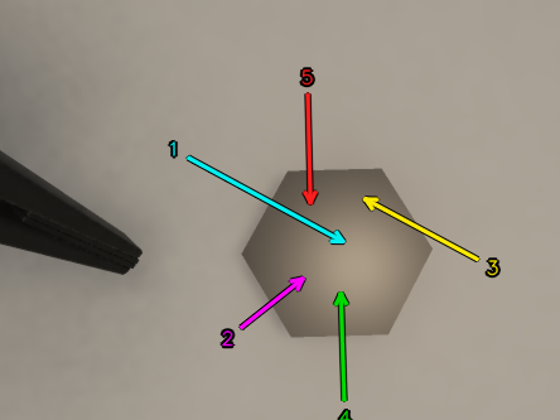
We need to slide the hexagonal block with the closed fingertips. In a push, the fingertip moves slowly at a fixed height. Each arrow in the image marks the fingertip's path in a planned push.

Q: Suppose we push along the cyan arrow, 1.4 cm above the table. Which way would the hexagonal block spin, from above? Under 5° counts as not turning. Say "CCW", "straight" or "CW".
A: CW
